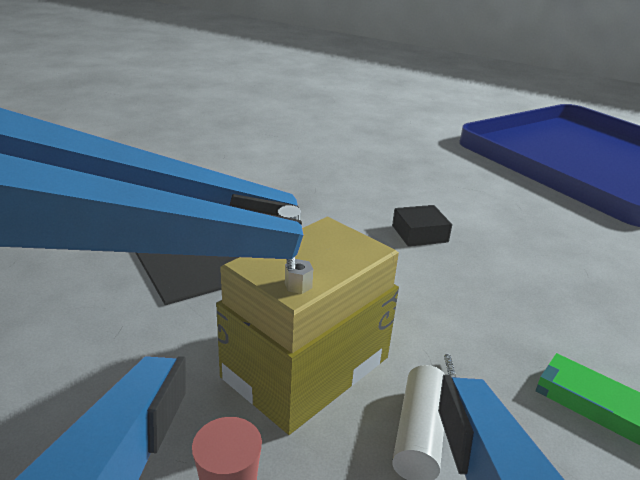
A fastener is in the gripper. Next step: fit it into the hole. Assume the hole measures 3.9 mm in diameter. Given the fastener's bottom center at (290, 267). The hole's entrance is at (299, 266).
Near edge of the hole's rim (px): (299, 269)
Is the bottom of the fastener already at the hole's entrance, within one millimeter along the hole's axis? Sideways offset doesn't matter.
Yes
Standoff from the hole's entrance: 0 mm
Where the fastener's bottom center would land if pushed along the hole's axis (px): (290, 268)
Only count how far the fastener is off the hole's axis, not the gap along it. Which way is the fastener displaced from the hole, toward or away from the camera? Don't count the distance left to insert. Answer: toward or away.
toward
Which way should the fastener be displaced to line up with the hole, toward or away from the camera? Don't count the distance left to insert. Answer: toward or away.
away
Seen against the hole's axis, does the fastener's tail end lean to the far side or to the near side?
Near side
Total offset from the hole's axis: 3 mm
